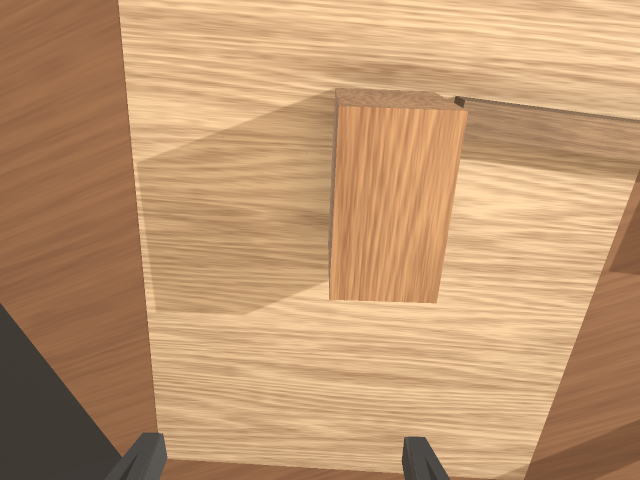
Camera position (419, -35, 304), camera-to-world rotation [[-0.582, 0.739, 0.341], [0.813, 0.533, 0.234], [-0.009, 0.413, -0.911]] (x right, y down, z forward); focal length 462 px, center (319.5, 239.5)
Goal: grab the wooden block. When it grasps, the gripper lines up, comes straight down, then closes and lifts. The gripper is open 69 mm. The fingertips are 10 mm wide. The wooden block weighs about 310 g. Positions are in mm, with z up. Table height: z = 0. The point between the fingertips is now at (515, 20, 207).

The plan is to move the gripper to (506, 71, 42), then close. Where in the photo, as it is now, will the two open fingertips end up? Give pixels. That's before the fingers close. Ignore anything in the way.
(325, 259) and (433, 260)

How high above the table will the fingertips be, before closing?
42 mm

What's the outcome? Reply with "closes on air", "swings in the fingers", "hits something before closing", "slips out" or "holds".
holds

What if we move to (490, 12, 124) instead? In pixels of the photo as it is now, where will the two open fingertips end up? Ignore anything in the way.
(236, 246) and (396, 249)

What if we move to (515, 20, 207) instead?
(164, 445) and (401, 449)

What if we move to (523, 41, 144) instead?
(245, 356) and (404, 358)
